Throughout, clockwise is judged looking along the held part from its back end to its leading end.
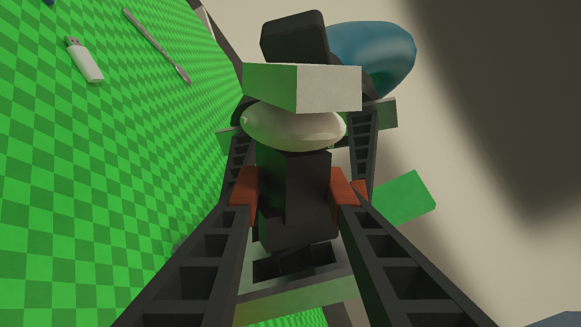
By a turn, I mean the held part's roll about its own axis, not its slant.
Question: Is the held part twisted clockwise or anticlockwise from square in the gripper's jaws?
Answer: anticlockwise
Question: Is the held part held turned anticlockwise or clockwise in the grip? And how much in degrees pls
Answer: anticlockwise, 21.2 degrees
